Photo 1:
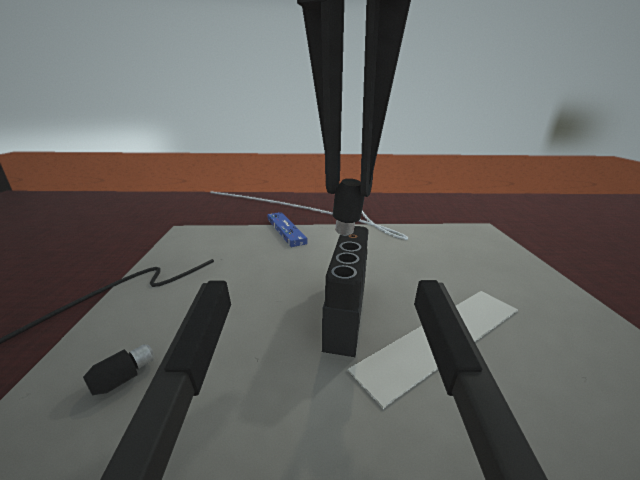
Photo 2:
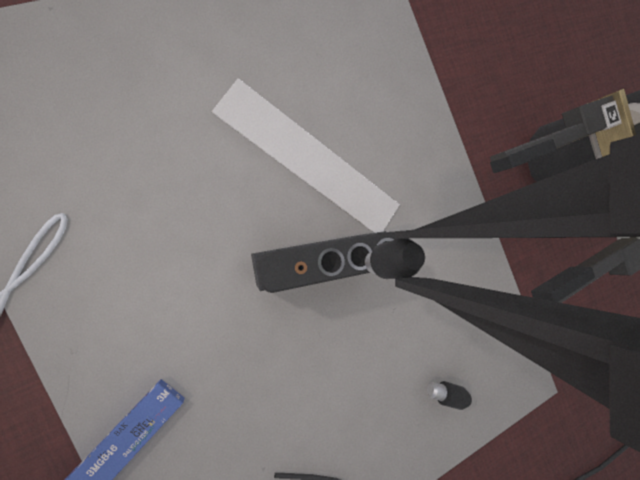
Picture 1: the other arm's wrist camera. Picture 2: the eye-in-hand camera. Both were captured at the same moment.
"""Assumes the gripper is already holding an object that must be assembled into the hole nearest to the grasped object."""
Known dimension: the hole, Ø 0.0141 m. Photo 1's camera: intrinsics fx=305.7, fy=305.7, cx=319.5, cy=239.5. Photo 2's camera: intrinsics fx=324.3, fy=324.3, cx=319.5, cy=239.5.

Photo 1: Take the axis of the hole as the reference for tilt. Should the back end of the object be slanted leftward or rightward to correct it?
It should be slanted leftward.
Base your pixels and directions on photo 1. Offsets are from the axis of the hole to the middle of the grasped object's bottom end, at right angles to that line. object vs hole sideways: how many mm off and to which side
4 mm, left
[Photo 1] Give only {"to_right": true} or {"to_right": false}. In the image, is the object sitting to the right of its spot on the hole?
{"to_right": false}
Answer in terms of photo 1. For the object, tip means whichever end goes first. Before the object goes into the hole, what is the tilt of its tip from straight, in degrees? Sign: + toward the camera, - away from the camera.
-7°
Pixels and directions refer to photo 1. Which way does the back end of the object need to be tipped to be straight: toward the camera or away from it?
The back end needs to be tipped away from the camera.
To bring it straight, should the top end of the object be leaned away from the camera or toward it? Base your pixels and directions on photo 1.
Lean it 7 degrees away from the camera.
